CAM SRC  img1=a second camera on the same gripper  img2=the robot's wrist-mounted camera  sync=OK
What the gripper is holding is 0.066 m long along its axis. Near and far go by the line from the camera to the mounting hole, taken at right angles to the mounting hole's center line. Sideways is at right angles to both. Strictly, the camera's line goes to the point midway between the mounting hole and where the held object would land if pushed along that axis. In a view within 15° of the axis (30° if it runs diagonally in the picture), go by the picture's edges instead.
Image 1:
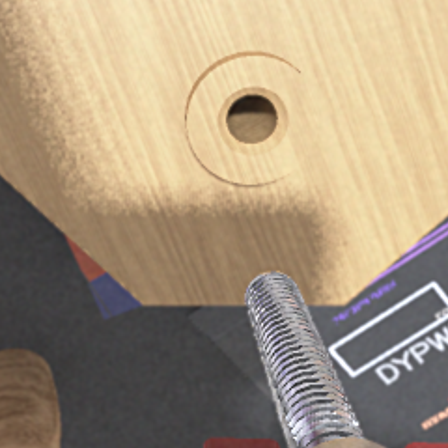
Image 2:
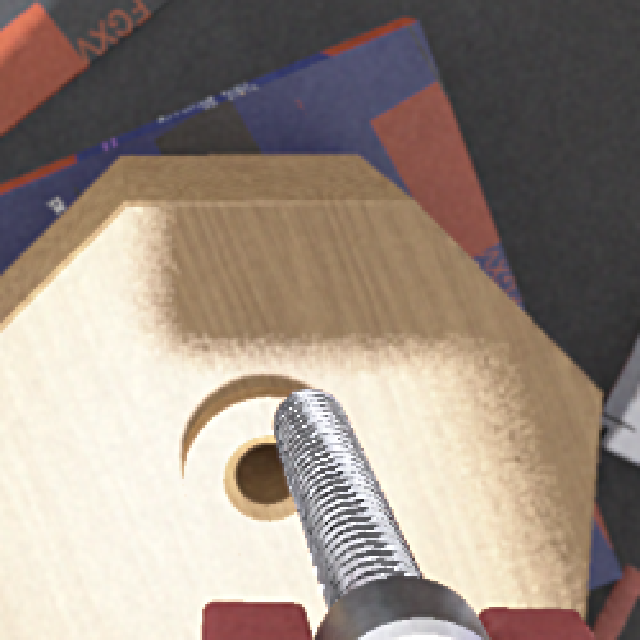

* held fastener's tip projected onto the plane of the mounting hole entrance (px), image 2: [273, 341]
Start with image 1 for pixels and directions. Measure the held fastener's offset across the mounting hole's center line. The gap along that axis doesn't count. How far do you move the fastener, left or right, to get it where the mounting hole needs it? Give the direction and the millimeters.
9.1 mm right
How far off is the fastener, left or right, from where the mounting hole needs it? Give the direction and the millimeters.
9.1 mm left
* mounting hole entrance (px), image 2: [269, 478]
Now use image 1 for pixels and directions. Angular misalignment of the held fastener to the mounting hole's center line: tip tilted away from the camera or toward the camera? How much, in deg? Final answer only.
0°
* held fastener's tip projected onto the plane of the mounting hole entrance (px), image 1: [248, 225]
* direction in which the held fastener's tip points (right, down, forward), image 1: [-0.01, -0.28, 0.96]
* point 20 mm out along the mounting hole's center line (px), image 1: [265, 146]
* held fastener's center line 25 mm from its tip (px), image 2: [339, 502]
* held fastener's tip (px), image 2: [309, 422]
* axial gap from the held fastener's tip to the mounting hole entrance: 36.0 mm
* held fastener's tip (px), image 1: [271, 295]
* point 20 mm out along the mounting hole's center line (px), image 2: [286, 533]
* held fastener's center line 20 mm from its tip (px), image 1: [290, 347]
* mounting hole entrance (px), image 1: [253, 121]
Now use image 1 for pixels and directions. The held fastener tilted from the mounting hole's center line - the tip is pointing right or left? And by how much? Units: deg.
1° left
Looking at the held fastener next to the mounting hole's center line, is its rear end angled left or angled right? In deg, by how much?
1° right
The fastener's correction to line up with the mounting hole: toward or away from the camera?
Toward
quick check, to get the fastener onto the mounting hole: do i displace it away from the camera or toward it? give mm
toward the camera, 21.5 mm
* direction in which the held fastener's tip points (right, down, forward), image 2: [0.01, -0.20, 0.98]
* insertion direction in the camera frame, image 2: [0.00, -0.20, 0.98]
